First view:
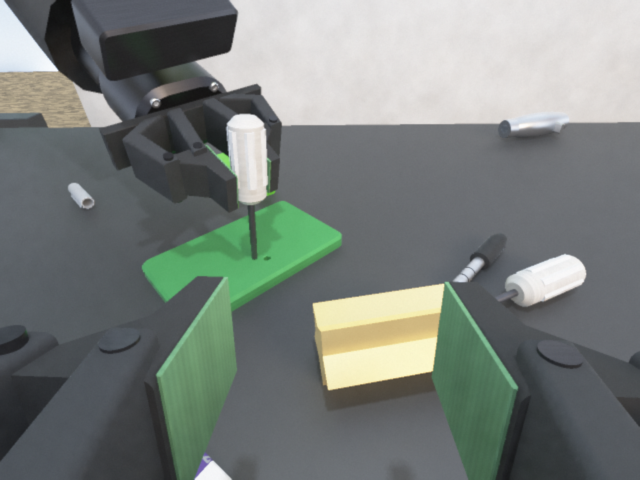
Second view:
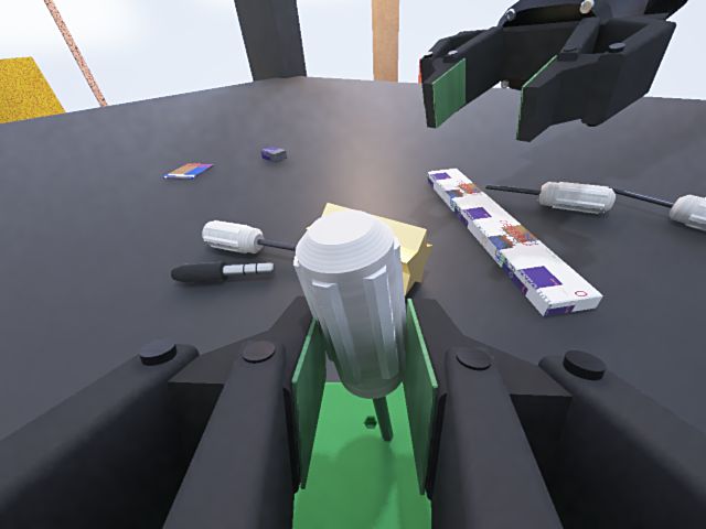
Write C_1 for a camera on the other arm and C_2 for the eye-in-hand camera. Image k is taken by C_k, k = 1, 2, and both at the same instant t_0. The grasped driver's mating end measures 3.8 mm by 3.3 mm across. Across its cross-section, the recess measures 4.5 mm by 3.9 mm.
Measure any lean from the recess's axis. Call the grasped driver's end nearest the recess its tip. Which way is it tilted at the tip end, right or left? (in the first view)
left

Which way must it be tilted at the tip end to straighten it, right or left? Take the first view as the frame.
right

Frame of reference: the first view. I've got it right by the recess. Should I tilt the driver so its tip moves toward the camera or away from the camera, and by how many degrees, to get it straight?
Tip away from the camera, 2°

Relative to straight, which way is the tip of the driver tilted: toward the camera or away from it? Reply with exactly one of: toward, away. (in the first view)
toward

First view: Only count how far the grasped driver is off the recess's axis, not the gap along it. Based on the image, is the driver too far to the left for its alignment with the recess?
Yes

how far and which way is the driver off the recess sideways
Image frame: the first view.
6.9 mm left

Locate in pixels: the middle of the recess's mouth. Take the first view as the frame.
[266, 257]

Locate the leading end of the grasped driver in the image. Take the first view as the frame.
[254, 258]

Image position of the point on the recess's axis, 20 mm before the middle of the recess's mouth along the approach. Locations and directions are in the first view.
[262, 229]

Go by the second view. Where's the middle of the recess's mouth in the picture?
[370, 422]

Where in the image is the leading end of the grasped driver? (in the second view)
[387, 436]

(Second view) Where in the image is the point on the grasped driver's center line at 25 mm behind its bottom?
[379, 397]

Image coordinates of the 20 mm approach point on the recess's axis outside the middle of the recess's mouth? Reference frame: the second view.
[368, 392]

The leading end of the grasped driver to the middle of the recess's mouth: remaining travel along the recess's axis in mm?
0.3 mm

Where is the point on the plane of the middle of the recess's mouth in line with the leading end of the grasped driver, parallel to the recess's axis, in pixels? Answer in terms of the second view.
[387, 436]

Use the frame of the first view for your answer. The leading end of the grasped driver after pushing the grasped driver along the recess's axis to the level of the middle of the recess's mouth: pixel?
[254, 258]
